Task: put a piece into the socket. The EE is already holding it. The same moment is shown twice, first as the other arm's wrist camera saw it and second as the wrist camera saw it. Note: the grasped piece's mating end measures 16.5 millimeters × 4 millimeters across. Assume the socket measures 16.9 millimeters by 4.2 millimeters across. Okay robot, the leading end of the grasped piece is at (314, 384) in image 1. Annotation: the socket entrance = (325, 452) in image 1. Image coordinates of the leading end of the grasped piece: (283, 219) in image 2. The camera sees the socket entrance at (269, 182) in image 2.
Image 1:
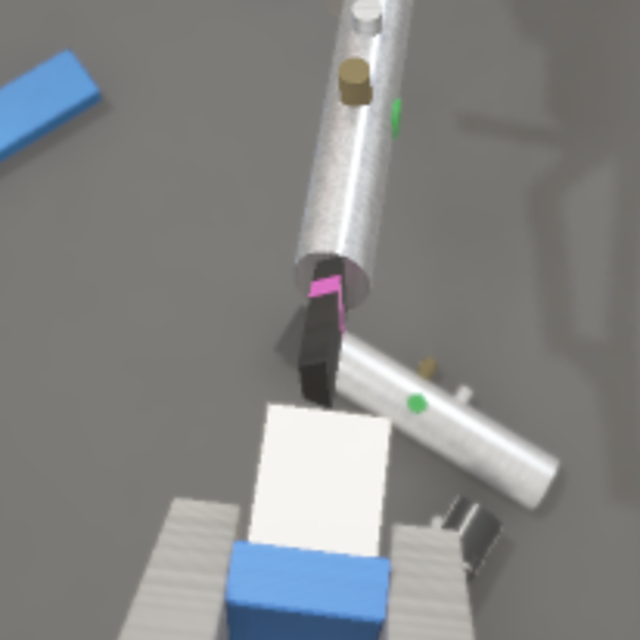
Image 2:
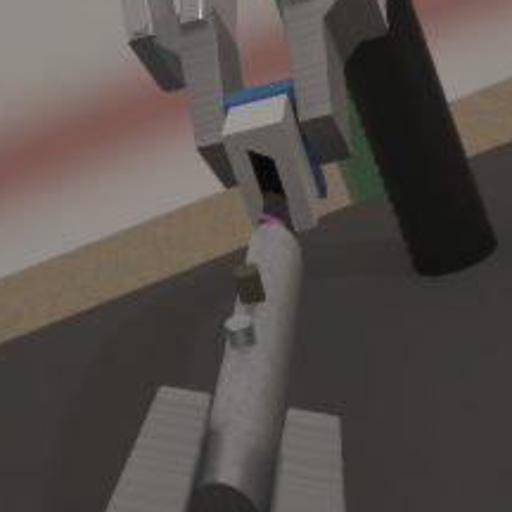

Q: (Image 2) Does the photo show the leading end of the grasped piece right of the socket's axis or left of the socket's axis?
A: right
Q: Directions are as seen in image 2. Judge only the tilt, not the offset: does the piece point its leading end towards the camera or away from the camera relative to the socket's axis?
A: towards
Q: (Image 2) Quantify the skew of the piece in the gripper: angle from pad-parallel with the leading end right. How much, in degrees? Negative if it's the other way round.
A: 0
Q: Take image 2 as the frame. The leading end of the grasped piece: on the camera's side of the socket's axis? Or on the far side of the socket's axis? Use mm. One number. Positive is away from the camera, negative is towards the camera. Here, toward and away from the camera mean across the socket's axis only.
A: 3.2
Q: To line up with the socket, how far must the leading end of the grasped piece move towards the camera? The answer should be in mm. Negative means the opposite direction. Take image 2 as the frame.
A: 3.2
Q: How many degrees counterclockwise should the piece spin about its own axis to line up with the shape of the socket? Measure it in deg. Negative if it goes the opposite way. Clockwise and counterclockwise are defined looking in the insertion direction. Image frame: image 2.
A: 5
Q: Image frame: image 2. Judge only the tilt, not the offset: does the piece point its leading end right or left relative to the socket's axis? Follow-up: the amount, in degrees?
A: right, 1°
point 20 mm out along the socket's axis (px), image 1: (343, 312)
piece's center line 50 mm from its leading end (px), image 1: (363, 91)
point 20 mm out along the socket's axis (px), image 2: (262, 223)
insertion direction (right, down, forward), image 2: [0.05, -0.40, 0.92]
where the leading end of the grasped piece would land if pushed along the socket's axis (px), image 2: (286, 197)
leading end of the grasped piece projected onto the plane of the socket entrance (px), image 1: (303, 462)
